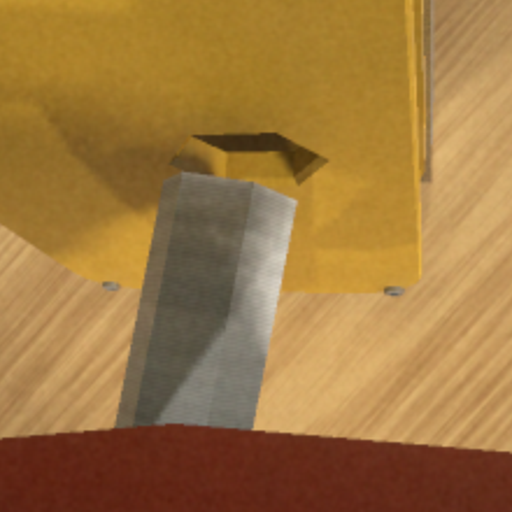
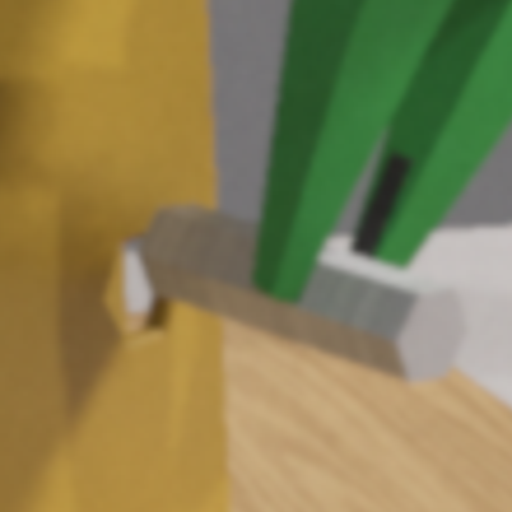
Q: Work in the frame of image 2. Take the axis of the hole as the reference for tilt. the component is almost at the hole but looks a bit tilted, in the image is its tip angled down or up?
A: its tip is angled up.
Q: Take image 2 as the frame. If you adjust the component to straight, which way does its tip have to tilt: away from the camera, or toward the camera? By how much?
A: Toward the camera, 7 degrees
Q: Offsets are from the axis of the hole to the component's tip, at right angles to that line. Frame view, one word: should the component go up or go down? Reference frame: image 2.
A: down
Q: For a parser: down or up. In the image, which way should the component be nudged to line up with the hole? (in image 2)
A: down
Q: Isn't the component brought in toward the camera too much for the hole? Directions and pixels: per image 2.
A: Yes
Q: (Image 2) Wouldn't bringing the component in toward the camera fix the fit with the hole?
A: No
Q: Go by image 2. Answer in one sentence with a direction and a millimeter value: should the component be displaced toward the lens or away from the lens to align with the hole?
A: It should be displaced 2 mm away from the lens.
